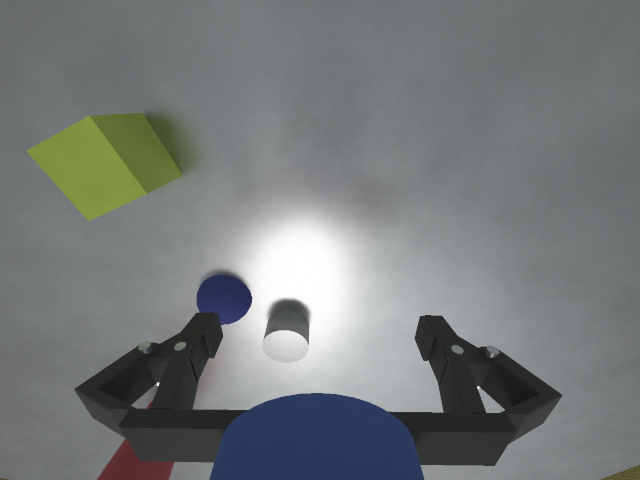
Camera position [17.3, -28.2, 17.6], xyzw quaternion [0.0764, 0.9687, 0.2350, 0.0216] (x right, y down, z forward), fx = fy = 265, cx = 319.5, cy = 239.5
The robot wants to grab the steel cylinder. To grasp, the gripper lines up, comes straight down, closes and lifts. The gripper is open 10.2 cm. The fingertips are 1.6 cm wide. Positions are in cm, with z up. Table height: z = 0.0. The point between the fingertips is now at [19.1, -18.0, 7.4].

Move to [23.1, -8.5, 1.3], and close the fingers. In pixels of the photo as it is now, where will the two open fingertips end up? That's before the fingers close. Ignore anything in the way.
[235, 356] and [348, 358]

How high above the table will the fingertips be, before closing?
1.3 cm

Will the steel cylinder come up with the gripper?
No.
